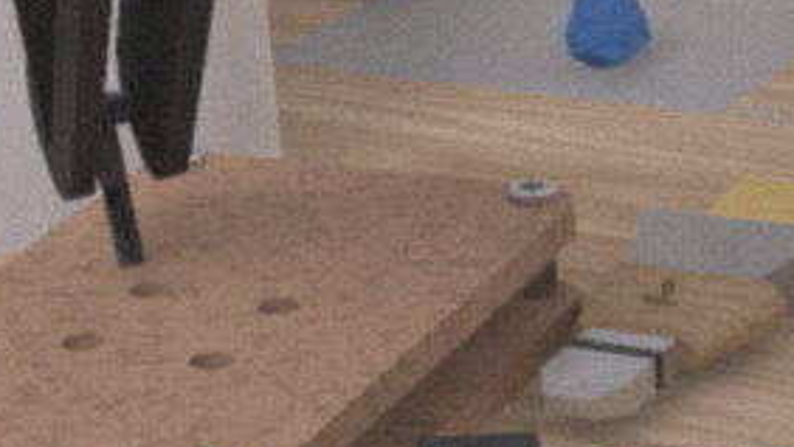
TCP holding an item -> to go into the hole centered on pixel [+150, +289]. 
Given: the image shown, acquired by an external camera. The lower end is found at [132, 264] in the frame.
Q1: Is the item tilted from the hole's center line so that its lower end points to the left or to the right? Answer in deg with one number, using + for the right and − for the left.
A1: 6

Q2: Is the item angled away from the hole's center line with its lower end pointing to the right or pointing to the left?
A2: Right

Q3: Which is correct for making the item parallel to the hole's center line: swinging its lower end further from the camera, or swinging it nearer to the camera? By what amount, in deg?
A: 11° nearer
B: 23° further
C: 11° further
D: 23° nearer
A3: C

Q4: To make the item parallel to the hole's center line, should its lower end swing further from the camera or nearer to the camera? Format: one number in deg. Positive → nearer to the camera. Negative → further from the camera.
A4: -11

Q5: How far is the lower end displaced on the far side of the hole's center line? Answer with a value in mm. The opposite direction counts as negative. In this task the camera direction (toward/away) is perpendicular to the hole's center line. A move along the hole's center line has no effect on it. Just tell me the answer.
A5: 7.5

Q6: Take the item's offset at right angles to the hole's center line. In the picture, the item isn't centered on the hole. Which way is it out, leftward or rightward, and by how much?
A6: Leftward, 2.0 mm

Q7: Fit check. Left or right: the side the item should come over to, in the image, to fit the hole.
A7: Right

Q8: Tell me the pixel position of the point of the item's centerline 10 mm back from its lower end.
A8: [116, 192]

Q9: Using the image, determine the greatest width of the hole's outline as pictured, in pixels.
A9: 42

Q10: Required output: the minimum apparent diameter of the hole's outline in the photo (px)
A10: 16

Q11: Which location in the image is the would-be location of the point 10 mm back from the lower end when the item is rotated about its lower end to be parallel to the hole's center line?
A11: [124, 195]

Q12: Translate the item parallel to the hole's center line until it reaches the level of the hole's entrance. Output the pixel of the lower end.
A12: [133, 270]
